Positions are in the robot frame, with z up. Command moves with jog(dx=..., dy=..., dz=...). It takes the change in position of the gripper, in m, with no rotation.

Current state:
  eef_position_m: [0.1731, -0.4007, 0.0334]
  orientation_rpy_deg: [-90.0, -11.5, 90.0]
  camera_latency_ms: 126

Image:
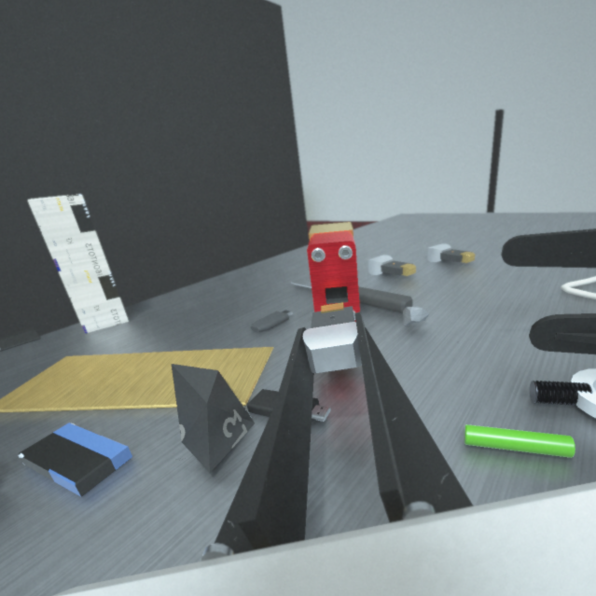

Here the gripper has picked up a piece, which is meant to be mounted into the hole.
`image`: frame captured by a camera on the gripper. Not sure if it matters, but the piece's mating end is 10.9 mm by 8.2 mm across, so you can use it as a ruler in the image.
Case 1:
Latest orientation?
[-90.0, -11.5, 90.0]

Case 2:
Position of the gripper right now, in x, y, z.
[0.1731, -0.4007, 0.0334]
